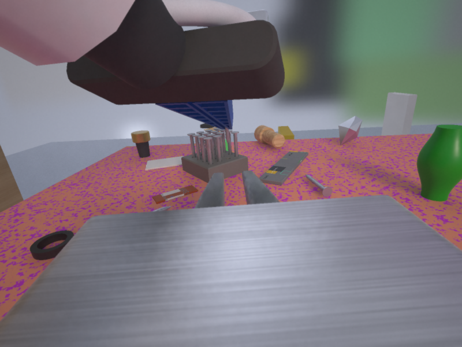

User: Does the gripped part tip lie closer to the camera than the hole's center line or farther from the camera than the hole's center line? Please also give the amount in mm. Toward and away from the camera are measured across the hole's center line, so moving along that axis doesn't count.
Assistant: Can't tell exactly from this view: somewhere between 13.0 mm closer and 5.0 mm farther. A closer look or another angle would help.
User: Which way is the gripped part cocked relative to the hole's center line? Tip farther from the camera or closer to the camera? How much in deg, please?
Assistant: Hard to tell from this view: somewhere between 26° closer and 29° farther. I'd look again from closer, or from another side.
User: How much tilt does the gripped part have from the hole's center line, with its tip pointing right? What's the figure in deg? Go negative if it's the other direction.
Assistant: 0
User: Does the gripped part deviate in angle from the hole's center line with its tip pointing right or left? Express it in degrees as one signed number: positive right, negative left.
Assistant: 0
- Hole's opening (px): (228, 158)
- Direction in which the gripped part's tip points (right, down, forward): [0.06, 0.95, 0.31]
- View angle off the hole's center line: 72°
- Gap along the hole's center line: 18.1 mm
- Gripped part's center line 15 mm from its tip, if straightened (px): (226, 131)
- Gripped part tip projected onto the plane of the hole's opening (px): (228, 157)
